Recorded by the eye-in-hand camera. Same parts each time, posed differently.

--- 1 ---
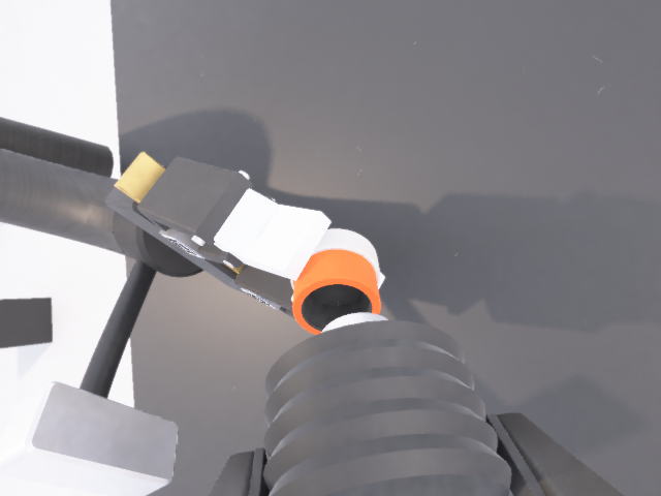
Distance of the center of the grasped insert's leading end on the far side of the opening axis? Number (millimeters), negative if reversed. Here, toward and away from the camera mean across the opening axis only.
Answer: -16.1
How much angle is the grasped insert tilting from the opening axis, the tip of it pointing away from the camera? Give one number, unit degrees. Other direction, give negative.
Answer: -4
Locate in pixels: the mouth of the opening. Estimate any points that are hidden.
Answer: (336, 310)
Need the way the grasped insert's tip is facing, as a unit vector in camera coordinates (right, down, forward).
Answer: [-0.11, -0.67, 0.74]

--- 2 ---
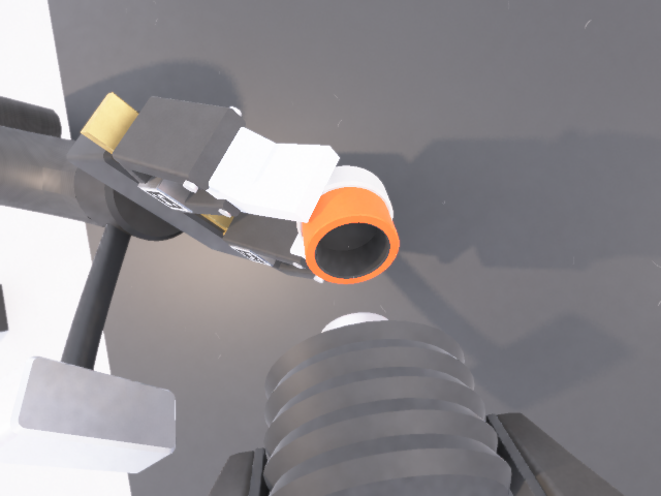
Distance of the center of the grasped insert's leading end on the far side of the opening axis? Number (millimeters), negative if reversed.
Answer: 1.0
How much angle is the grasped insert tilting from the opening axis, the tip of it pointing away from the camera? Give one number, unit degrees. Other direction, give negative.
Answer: 1
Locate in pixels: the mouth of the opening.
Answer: (352, 252)
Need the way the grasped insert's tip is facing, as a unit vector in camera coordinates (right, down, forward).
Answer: [-0.11, -0.67, 0.74]

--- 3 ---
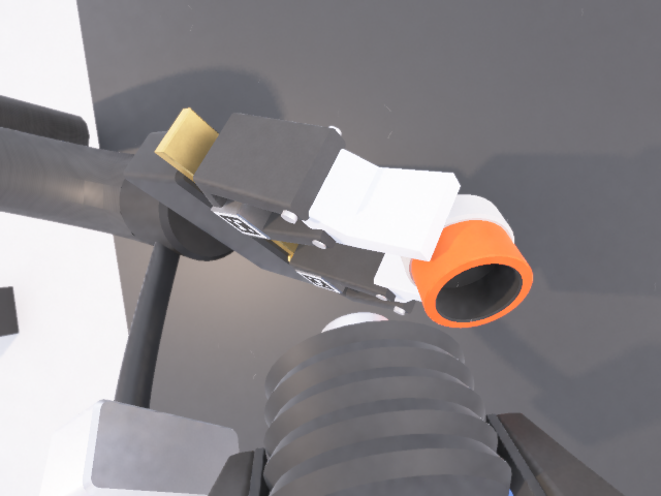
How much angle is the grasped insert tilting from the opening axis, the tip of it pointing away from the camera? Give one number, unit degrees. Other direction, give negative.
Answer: 0
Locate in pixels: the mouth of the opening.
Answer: (478, 295)
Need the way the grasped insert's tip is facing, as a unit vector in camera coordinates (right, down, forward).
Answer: [-0.11, -0.67, 0.74]

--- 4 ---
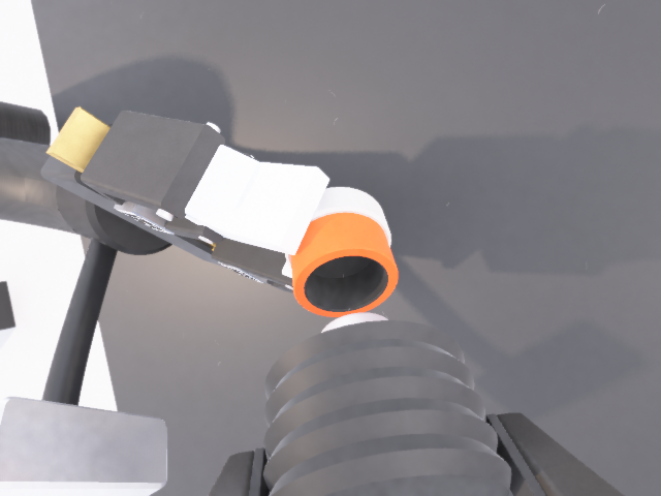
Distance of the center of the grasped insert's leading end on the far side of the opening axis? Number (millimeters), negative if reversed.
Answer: 3.2
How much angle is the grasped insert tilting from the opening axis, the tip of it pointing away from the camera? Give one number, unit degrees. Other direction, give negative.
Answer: 2
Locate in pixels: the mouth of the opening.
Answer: (346, 286)
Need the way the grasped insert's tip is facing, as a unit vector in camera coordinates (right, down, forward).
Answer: [-0.11, -0.67, 0.74]

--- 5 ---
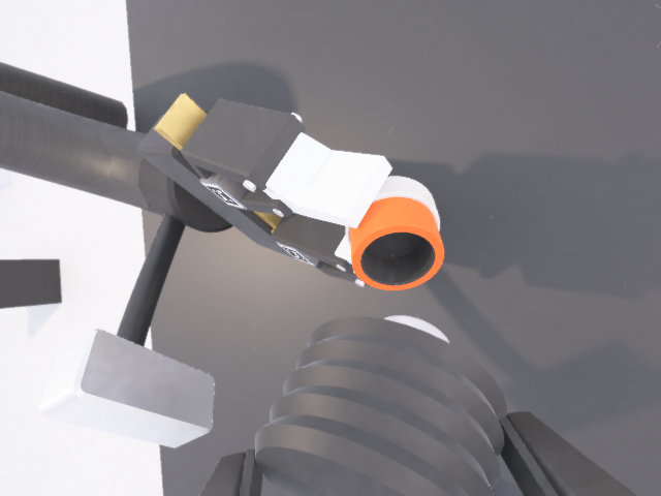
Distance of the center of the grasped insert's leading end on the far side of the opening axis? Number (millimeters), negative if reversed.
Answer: -3.3
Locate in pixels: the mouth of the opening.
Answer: (397, 260)
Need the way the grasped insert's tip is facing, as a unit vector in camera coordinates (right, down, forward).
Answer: [0.40, -0.63, 0.67]

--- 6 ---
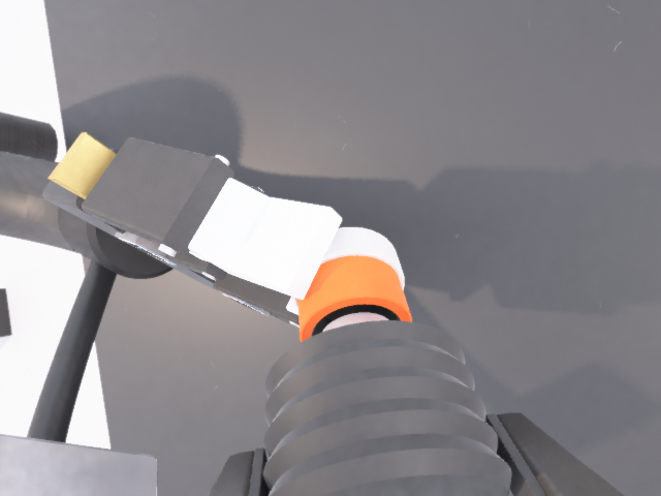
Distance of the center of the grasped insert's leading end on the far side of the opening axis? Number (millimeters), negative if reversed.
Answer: -0.3
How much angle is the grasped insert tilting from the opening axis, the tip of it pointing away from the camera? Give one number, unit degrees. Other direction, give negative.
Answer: 0
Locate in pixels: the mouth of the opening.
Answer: (356, 333)
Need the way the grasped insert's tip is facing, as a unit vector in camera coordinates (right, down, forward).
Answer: [-0.10, -0.66, 0.74]

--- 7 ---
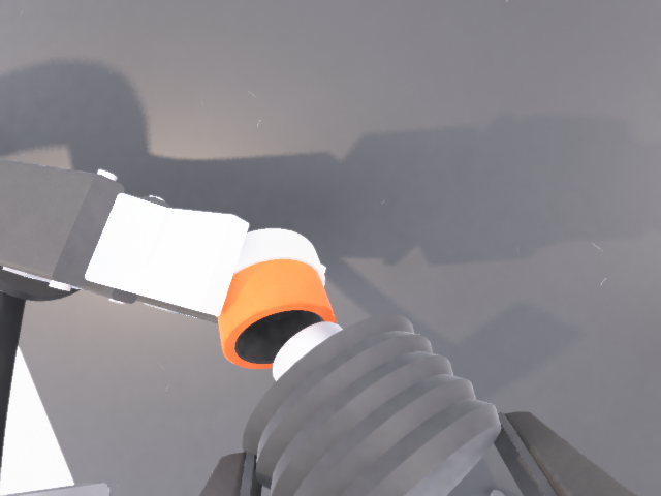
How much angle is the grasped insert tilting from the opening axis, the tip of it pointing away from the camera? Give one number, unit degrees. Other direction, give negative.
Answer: 3
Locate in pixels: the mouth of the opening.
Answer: (281, 338)
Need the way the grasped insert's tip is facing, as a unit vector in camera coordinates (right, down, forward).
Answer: [-0.56, -0.56, 0.61]

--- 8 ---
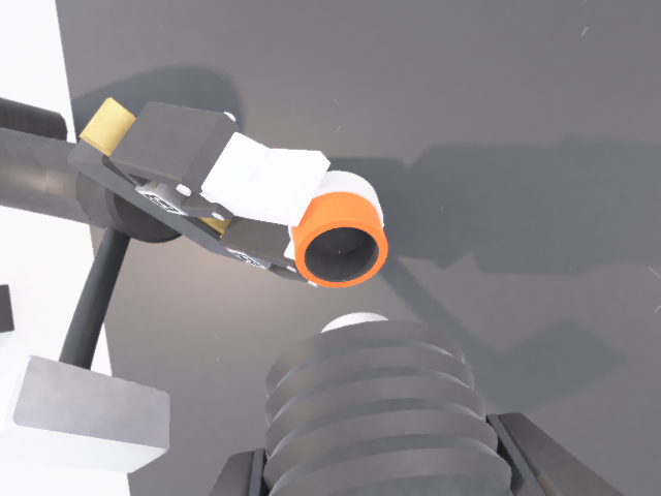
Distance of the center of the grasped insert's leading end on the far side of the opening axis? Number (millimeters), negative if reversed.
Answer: 0.0
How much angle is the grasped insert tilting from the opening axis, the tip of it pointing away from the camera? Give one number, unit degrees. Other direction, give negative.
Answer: 0
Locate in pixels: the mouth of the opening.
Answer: (341, 256)
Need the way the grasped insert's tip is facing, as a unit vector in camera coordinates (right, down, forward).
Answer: [-0.11, -0.67, 0.74]
